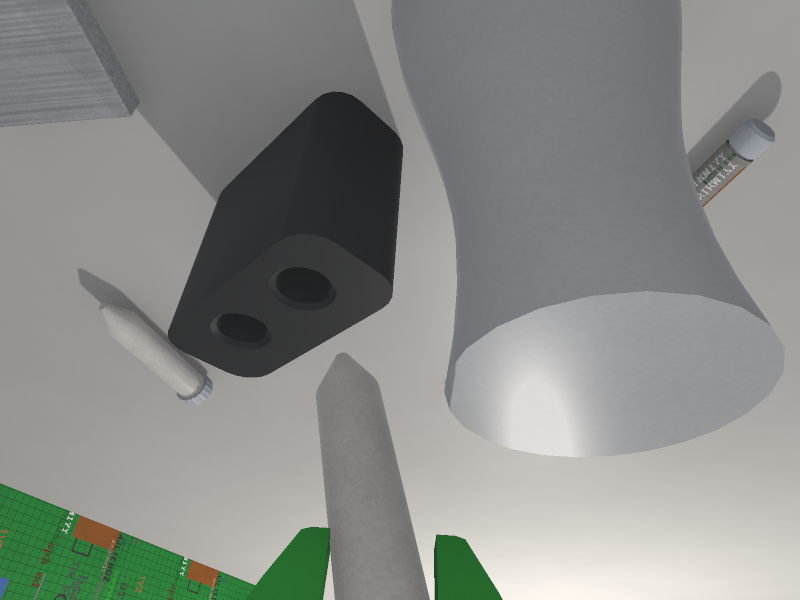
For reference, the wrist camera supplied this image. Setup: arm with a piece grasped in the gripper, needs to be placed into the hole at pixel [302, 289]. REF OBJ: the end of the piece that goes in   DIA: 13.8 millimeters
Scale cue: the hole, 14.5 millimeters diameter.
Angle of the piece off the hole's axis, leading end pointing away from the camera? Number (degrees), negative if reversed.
21
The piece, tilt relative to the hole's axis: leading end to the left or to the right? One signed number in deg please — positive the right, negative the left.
-9
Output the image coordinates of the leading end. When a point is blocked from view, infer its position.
(342, 358)
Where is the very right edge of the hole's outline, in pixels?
(331, 294)
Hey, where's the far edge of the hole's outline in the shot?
(300, 306)
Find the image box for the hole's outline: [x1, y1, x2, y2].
[274, 271, 331, 307]
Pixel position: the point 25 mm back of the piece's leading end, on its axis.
(355, 437)
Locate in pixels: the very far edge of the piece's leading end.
(341, 364)
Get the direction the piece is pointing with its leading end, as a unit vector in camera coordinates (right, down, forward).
[-0.19, -0.53, 0.82]
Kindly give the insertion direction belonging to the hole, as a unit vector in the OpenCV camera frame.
[0.05, -0.78, 0.63]
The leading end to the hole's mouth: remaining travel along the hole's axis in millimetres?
19.4 mm
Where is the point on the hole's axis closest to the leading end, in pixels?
(289, 354)
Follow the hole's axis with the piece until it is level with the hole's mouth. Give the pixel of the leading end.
(351, 294)
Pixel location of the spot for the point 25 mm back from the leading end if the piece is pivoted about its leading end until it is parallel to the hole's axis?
(328, 461)
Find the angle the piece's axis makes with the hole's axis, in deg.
23
